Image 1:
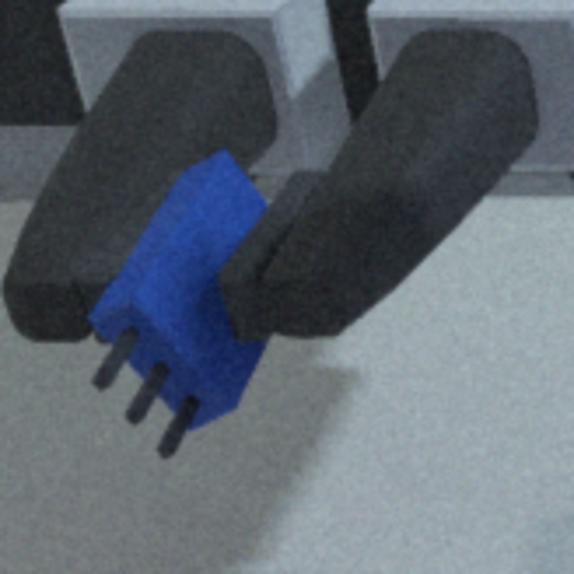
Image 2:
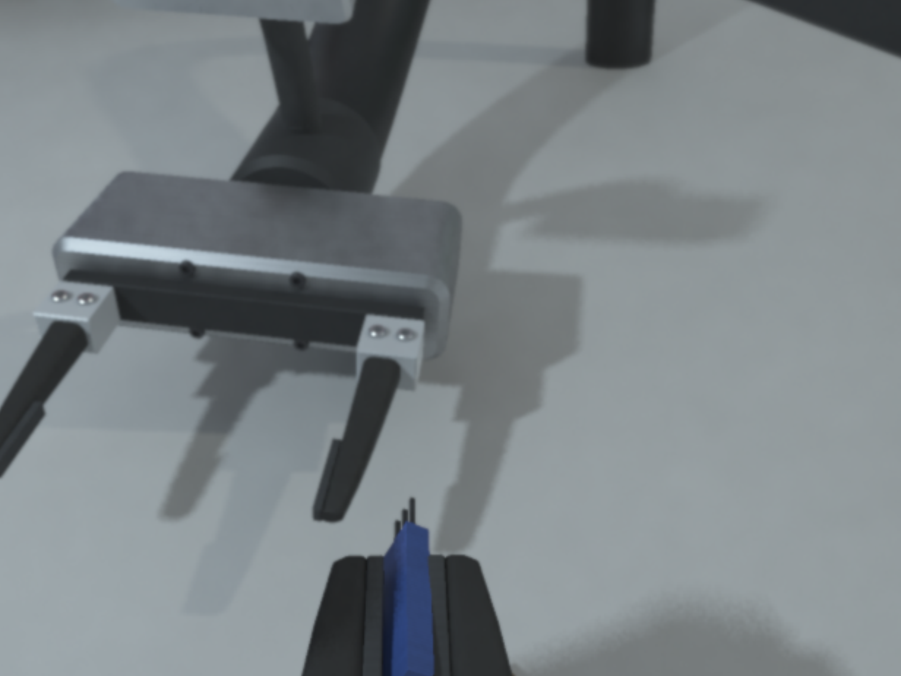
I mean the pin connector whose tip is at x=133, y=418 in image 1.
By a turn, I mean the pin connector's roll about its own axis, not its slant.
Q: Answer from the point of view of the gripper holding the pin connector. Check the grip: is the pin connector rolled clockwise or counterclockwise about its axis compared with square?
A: clockwise
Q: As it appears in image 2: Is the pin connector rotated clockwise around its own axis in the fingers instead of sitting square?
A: yes
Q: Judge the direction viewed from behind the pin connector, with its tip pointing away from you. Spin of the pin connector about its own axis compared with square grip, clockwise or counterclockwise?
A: clockwise
